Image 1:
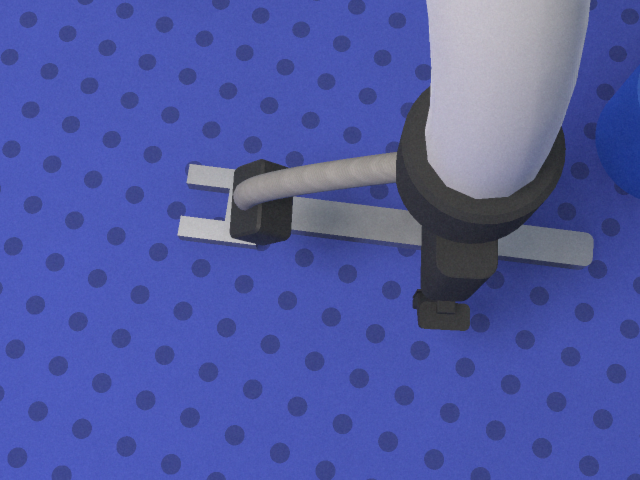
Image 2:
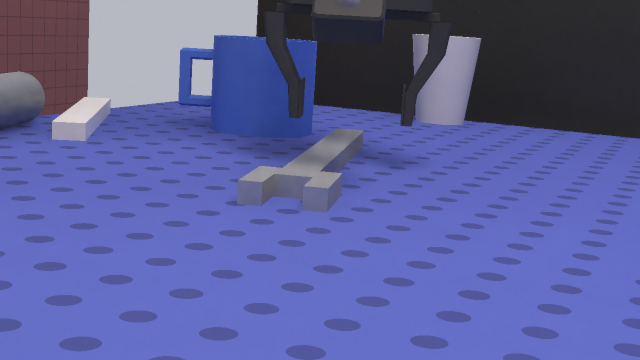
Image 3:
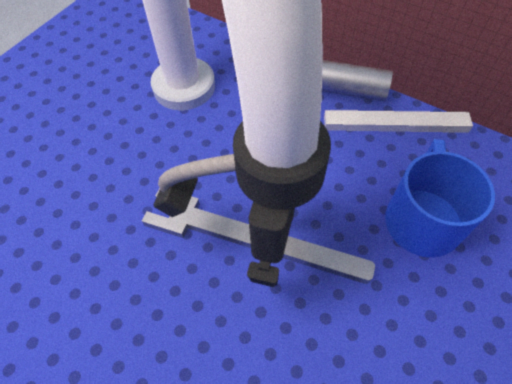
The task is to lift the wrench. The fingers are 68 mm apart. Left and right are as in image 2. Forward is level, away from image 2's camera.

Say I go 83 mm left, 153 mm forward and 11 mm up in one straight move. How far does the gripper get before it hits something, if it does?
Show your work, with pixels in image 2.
Path of the gripper's tip: [350, 120] to [248, 81]
Height above the table: 31 mm to 42 mm
After 131 mm, a finger hits the mug at [230, 85].
Answer: About 131 mm
